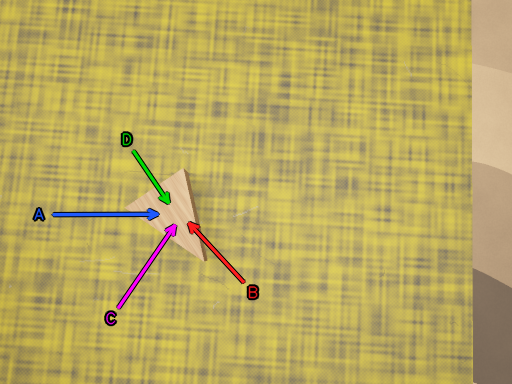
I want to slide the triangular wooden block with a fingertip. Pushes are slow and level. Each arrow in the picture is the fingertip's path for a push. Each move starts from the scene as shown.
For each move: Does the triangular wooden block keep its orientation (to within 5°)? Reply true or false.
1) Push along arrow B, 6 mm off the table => false
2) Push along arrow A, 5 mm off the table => false
